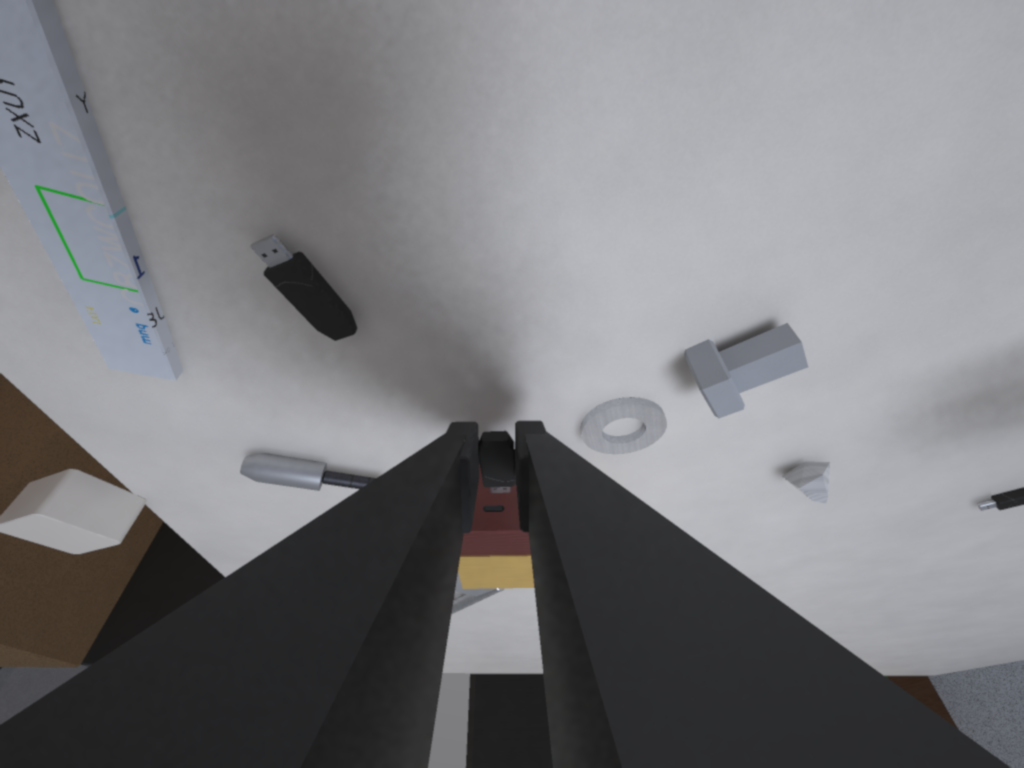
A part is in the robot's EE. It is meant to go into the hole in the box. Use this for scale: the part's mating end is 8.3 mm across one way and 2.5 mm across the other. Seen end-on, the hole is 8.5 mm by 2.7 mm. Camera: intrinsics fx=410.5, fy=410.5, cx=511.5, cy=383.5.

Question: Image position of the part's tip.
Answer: (500, 490)
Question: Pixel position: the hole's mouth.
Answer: (493, 508)
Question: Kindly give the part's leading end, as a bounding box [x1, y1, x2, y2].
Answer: [489, 486, 511, 493]
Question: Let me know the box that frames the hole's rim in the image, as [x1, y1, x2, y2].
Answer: [483, 505, 504, 511]
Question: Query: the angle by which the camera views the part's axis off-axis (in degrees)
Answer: 29
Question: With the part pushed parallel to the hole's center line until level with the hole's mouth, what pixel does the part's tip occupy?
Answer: (500, 502)
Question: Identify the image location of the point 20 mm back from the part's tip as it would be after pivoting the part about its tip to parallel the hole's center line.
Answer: (499, 462)
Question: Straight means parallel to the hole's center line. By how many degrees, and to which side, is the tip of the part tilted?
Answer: 2° to the right
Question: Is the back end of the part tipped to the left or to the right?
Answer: left
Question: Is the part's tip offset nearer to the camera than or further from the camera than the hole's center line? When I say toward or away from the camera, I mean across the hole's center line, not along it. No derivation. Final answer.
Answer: further
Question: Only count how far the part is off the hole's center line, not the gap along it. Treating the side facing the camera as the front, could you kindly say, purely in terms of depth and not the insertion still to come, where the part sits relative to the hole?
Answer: Behind it
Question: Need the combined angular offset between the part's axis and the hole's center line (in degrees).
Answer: 2
